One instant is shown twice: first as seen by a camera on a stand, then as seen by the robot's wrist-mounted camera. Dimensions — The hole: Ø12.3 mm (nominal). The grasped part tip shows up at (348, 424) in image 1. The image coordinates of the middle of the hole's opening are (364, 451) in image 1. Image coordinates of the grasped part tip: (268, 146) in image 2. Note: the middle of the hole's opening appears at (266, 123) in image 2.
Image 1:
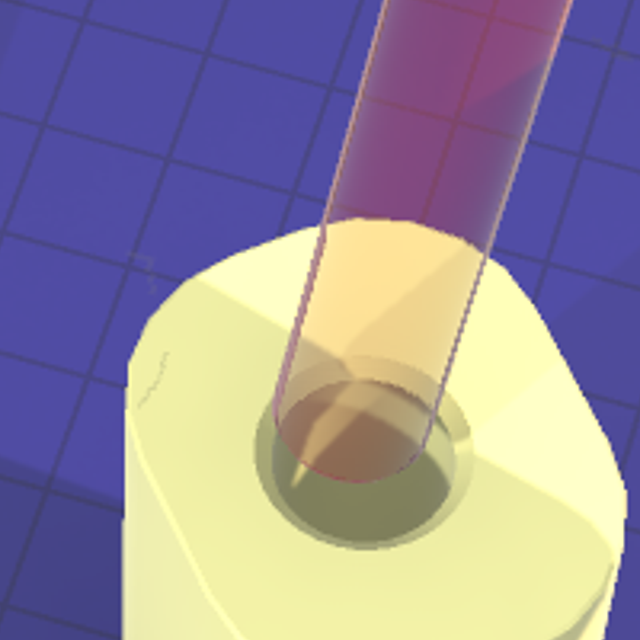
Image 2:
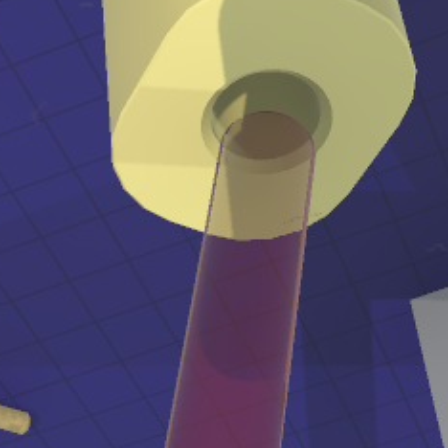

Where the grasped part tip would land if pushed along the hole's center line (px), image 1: (347, 439)
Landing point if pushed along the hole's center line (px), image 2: (266, 133)

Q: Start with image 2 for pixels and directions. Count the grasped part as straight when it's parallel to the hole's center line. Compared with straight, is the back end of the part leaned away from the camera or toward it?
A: Toward the camera

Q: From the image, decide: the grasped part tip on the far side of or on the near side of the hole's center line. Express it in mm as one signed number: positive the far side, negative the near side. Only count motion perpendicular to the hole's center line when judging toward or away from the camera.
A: 1.4

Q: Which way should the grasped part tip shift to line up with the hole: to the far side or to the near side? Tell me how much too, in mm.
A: Near side, 1.4 mm
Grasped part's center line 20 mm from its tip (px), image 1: (406, 233)
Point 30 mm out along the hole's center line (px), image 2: (297, 314)
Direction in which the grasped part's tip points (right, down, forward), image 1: [-0.15, 0.55, 0.82]
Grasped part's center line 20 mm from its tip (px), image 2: (250, 267)
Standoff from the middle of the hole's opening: 2.2 mm

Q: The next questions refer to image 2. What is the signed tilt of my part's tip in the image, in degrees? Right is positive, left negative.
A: 11°
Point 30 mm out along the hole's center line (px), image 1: (390, 216)

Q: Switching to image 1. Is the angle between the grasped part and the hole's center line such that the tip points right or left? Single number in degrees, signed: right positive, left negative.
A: -7

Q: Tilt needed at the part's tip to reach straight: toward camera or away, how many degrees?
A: Away, 9°

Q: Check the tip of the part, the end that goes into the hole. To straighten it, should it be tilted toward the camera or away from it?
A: Away from it
